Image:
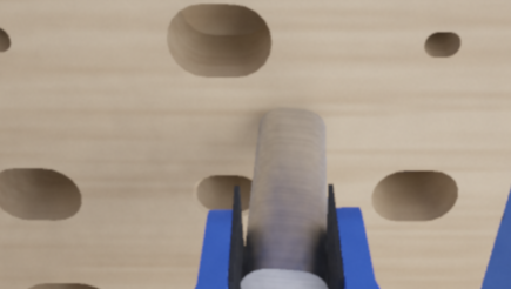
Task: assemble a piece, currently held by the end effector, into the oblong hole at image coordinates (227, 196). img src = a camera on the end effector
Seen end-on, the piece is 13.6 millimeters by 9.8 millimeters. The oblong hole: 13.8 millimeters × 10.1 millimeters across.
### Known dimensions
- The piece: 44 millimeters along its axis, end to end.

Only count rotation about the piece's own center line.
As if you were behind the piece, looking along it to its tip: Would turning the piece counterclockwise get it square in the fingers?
Yes
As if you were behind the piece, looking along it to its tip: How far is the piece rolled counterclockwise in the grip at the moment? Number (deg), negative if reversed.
-6
